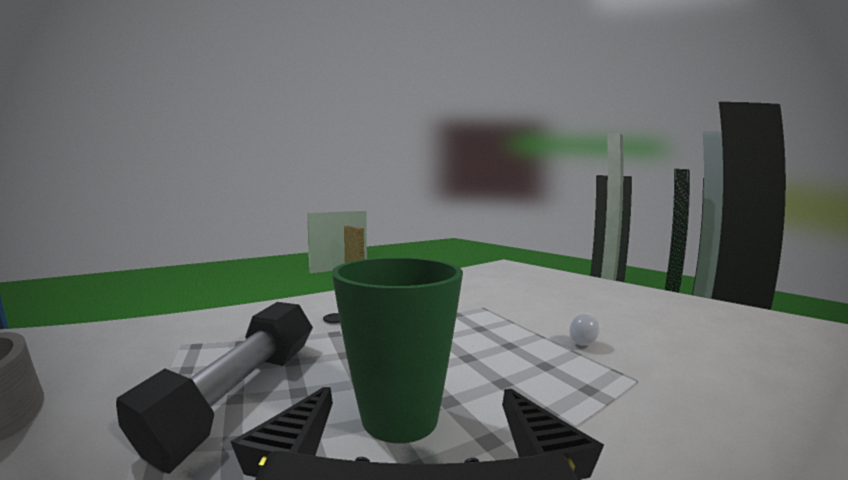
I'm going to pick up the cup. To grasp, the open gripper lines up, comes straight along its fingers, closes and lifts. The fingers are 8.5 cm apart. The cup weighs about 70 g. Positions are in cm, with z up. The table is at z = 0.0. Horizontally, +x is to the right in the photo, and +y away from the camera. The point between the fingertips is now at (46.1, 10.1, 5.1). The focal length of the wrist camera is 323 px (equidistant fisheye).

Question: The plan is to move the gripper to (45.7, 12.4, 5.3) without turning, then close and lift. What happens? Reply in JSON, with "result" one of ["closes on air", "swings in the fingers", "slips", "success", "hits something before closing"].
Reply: {"result": "slips"}

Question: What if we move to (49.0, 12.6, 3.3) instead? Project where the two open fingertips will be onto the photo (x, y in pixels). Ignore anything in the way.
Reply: (393, 399) and (536, 394)

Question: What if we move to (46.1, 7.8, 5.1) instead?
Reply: (319, 423) and (513, 425)
